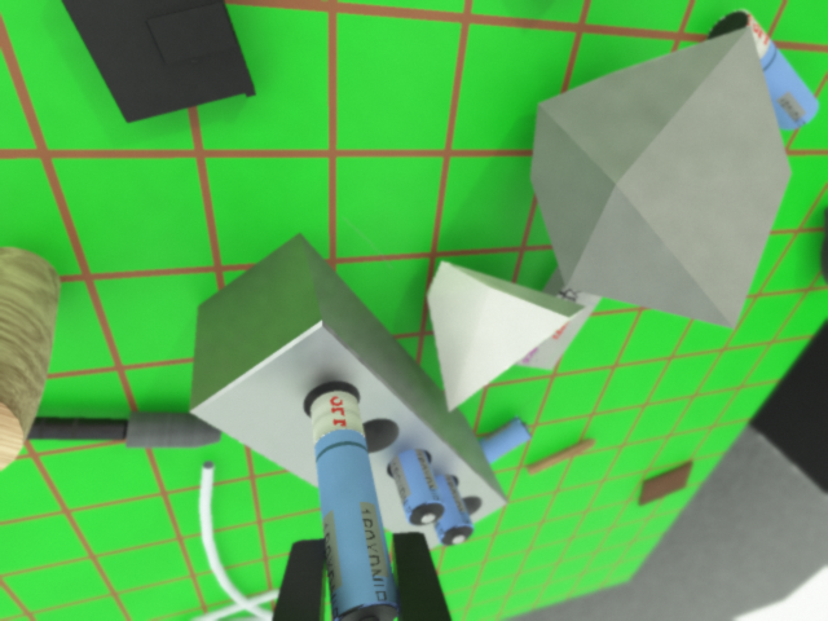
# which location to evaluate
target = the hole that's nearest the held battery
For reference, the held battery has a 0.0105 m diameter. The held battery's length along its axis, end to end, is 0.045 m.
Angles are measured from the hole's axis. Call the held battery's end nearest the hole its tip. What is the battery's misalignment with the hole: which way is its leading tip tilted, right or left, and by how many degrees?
Right, 3 degrees

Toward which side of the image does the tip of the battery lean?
Right

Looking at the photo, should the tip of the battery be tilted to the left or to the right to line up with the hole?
To the left.

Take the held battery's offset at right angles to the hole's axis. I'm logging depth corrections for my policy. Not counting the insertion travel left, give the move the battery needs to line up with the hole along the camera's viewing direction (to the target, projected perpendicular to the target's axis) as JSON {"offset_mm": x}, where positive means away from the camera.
{"offset_mm": 1}

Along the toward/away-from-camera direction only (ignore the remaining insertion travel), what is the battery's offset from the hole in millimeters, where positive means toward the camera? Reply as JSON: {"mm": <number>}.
{"mm": 1}
